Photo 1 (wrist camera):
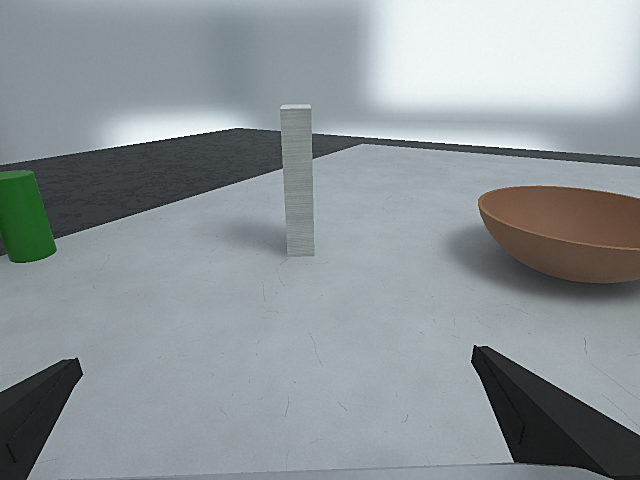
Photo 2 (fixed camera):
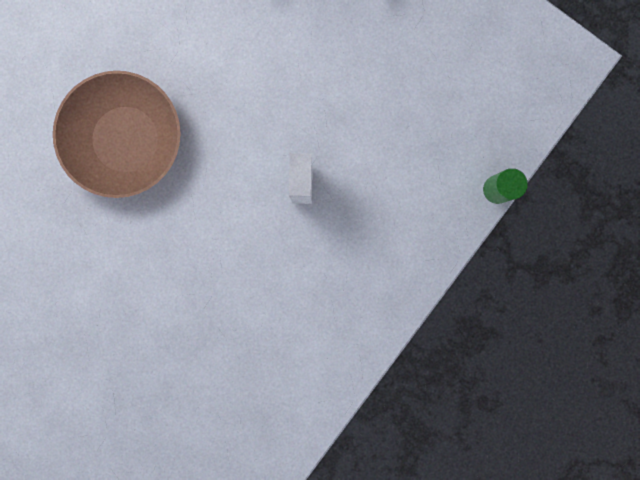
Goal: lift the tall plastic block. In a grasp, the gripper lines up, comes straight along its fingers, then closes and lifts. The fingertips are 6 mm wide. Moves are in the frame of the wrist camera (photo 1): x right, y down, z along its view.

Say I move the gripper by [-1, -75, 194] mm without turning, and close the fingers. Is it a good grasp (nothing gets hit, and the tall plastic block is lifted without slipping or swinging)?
Yes
